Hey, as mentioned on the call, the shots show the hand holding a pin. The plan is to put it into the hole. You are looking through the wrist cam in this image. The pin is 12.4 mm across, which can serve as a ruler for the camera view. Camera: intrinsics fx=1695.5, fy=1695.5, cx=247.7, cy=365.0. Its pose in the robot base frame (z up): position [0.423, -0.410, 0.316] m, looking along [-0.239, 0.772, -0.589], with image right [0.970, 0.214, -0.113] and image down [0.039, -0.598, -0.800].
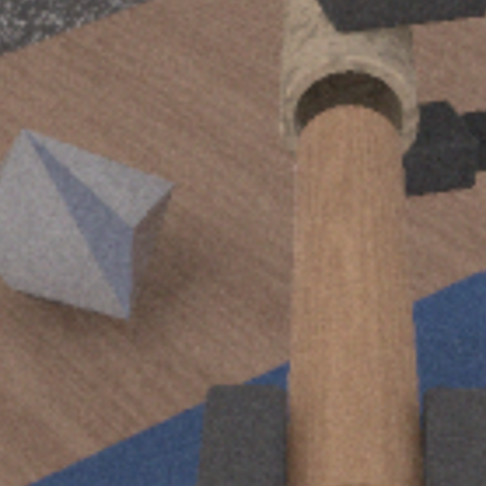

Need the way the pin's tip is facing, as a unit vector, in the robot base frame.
[-0.18, 0.98, 0.00]
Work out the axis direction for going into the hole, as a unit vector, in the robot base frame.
[-0.18, 0.98, 0.00]
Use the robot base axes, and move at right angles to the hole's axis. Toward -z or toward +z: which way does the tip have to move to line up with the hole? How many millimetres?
+z, 0.3 mm
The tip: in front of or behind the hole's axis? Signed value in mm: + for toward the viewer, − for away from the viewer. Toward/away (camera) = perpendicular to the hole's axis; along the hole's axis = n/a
-0.4
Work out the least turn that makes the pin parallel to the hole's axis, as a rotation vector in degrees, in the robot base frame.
[0, 0, 0]
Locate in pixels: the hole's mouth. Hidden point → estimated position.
[348, 120]
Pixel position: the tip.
[349, 152]
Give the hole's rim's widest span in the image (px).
111 px
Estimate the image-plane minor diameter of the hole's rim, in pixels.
98 px
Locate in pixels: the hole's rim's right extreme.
[404, 119]
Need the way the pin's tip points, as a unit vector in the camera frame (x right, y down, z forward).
[0.04, -0.59, 0.80]
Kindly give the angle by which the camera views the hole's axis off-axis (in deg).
28.3°
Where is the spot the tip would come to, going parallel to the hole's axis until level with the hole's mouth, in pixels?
[348, 123]
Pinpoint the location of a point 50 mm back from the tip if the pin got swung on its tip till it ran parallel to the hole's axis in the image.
[354, 413]
